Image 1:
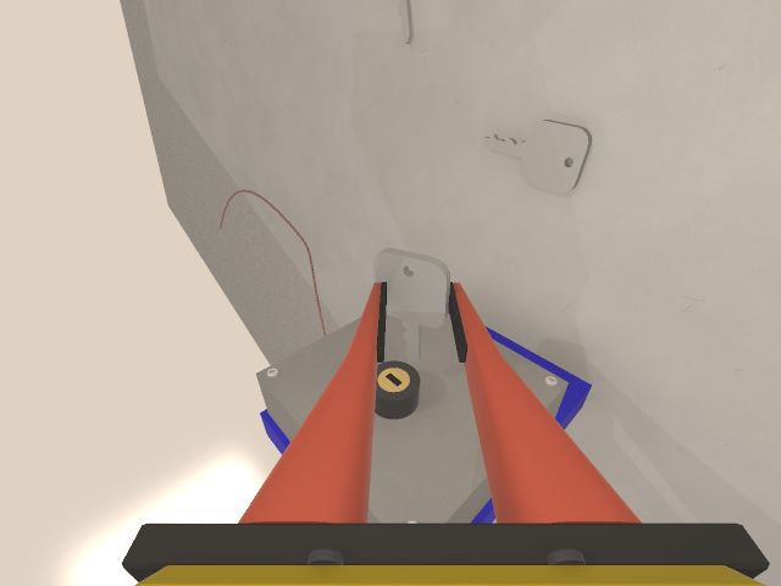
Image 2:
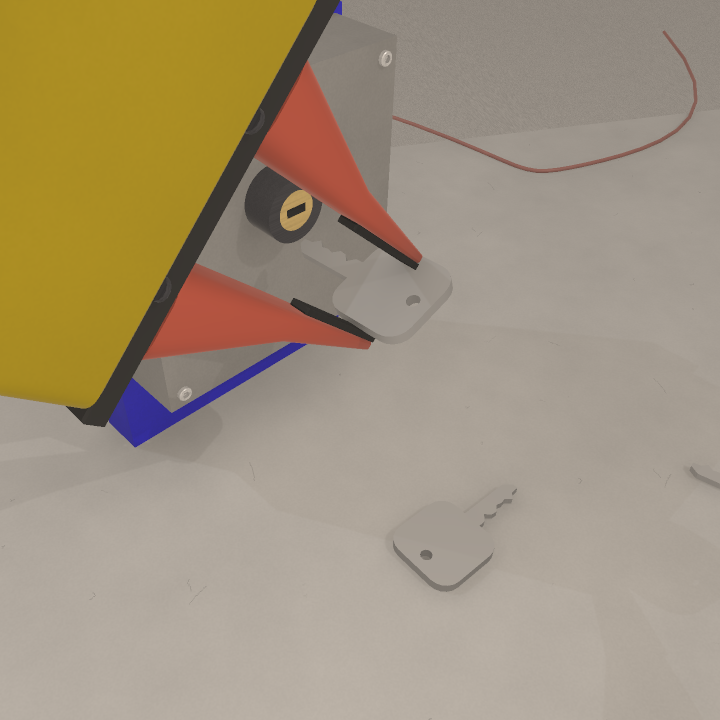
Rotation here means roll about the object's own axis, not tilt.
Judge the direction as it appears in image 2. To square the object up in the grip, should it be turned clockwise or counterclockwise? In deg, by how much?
Counterclockwise, 27°
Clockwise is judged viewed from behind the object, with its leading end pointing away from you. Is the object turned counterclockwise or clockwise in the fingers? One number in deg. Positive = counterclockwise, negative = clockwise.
-27
